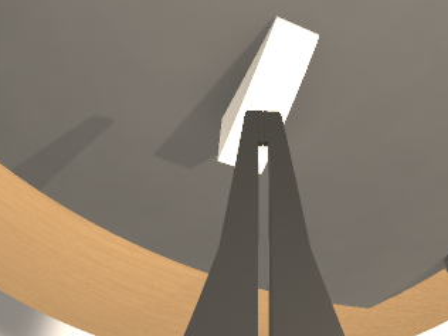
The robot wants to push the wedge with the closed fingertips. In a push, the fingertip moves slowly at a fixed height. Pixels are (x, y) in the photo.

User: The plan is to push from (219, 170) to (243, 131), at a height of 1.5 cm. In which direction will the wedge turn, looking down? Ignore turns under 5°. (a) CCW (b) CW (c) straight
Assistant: c
